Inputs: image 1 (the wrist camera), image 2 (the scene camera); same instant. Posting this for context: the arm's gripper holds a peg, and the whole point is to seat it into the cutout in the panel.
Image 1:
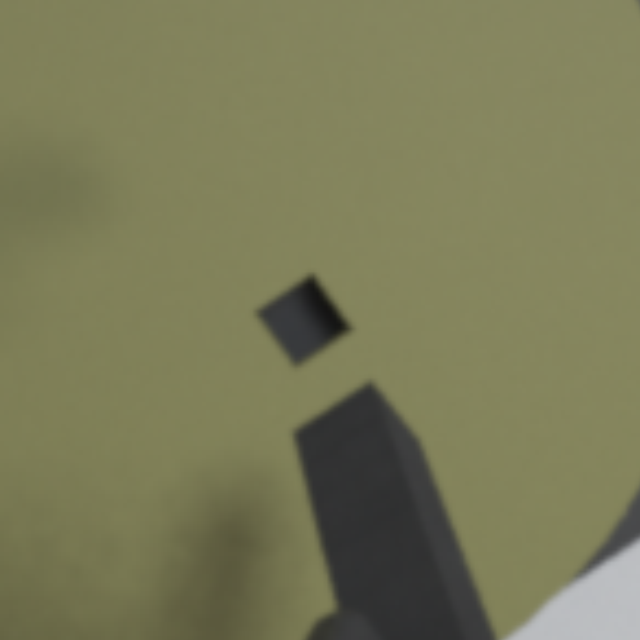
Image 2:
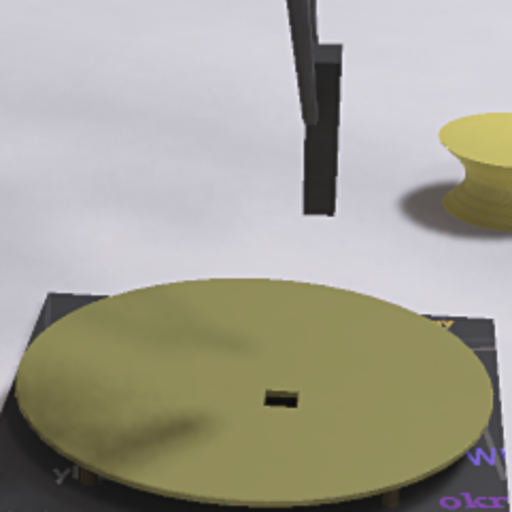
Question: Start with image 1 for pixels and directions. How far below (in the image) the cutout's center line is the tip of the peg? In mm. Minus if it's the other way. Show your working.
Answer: Leading end at [356, 434], cutout at [304, 321]
Gap along the axis ≈ 62.5 mm
Pushed straight in, it lands at [342, 279]
Its miss has a component of 40.5 px up in the image
Scale that way ≈ 6.84 px/mm
Offset = 40.5 / 6.84 = 5.9 mm
Final answer: -5.9
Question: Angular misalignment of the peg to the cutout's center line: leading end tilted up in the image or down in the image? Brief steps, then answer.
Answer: Leading end at [356, 434]
20 mm back along its center line: [398, 566]
If it were straight, that would be at [363, 517]
The difference has a component of 54.9 px down in the image
At about 10.86 px/mm, that's 54.9 / 10.86 = 5.1 mm
Its tail end leans asin(5.1 / 20) = 15° that way, so its leading end points up in the image
Final answer: up
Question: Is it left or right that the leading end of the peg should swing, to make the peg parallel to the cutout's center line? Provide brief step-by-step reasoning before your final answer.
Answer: Leading end at [356, 434]
20 mm back along its center line: [398, 566]
If it were straight, that would be at [363, 517]
The difference has a component of 34.3 px right
At about 11.78 px/mm, that's 34.3 / 11.78 = 2.9 mm
Its tail end leans asin(2.9 / 20) = 8° that way, so its leading end points left
Final answer: right
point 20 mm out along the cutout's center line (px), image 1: [303, 363]
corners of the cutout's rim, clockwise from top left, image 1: [253, 312], [313, 272], [354, 330], [294, 369]
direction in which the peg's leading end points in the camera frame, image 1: [-0.26, -0.50, 0.83]
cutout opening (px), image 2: [281, 398]
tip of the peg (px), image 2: [319, 206]
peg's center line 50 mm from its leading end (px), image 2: [324, 61]
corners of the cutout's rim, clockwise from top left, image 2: [265, 389], [299, 392], [297, 408], [263, 405]
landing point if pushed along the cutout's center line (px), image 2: [307, 397]
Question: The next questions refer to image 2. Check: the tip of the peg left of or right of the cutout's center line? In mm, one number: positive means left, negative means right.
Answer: -8.0
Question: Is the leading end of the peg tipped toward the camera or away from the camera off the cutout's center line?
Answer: away
